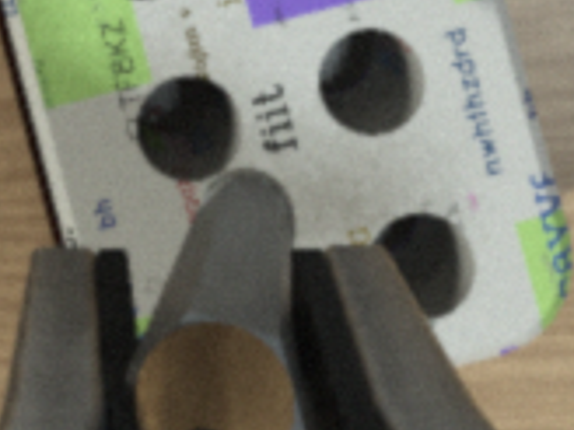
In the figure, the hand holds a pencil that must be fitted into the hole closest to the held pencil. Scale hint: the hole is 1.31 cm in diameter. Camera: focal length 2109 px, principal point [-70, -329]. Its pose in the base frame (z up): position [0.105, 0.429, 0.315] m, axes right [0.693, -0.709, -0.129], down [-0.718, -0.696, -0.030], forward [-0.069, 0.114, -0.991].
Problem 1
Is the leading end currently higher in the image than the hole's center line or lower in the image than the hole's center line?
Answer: Lower

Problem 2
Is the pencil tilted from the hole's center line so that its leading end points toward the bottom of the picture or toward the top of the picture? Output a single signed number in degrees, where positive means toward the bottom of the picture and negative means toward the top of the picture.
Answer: 6.1

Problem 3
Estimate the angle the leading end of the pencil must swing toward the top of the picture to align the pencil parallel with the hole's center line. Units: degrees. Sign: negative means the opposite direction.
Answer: 6.1

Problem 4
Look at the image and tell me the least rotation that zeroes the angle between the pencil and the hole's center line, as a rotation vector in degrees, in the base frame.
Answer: [9, 1, -1]

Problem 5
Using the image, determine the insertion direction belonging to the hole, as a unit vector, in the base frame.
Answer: [-0.08, 0.05, -1.00]

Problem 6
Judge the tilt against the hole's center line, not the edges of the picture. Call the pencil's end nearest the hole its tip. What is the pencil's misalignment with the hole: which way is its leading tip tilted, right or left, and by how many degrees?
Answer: Right, 7.2 degrees

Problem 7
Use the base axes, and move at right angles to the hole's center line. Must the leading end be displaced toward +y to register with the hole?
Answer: Yes

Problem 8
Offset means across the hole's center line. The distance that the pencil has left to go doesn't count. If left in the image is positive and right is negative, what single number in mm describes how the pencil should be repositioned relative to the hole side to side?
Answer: +3 mm

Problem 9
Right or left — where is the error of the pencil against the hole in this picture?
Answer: Right

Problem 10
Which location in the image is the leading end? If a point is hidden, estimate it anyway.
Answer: [246, 215]

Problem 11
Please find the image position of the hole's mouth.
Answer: [189, 128]

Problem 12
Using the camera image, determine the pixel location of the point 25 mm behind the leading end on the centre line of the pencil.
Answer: [242, 239]

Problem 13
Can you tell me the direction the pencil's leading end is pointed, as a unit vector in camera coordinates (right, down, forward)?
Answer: [0.16, 0.16, 0.97]

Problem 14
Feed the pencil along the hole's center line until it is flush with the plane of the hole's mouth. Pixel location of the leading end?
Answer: [214, 157]
